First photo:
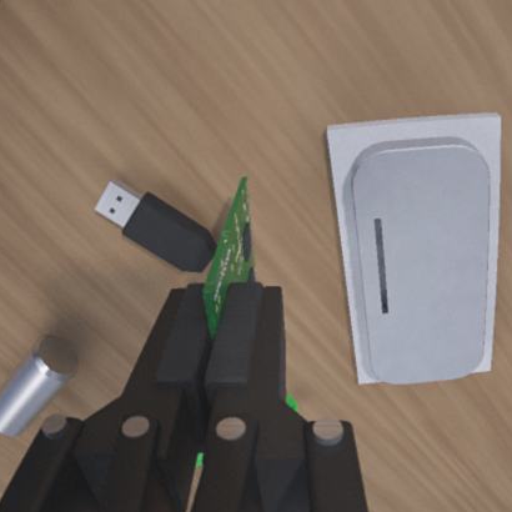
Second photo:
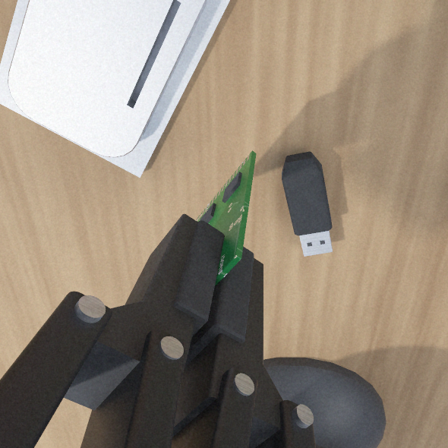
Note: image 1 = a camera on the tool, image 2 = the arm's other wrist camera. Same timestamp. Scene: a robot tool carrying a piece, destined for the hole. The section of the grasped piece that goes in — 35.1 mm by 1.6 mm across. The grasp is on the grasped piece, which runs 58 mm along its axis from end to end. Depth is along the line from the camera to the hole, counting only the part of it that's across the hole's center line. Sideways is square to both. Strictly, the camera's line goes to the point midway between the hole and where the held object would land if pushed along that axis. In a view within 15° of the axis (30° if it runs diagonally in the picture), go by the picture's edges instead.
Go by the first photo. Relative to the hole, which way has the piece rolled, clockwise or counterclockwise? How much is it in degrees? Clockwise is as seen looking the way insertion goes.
Clockwise, 6°
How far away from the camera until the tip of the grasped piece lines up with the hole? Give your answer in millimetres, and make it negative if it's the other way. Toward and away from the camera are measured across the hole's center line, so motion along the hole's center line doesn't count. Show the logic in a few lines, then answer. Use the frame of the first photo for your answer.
The first photo: leading end at (249, 232), hole at (381, 268)
The second photo: leading end at (223, 189), hole at (152, 57)
Let g be the gap along the axis, d the offset away from the first photo's camera, and s the offset to the right in the first photo
s ≈ -40.3 mm
In the first photo it looks -16.1 mm out along the axis: 0.52 g + 0.83 d + 0.18 s = -16.1
In the second photo it looks 14.9 mm out along the axis: 0.34 g - 0.93 d + 0.1 s = 14.9
Solving: g = 9.8 mm, d = -16.8 mm
=> 16.8
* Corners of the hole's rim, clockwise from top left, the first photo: (373, 219), (381, 218), (388, 313), (382, 314)
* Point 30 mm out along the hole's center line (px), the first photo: (389, 324)
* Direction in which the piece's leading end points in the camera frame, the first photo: [-0.01, -0.62, 0.79]
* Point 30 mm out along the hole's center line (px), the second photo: (125, 87)
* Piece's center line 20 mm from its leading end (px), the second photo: (215, 221)
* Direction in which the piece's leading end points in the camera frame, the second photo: [-0.01, -0.62, 0.79]
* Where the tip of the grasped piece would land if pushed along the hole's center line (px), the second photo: (226, 177)
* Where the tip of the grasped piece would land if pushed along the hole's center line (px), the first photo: (253, 218)
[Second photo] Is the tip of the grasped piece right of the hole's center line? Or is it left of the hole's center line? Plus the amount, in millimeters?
Right, 35.8 mm
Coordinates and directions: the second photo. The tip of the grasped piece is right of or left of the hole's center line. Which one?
Right
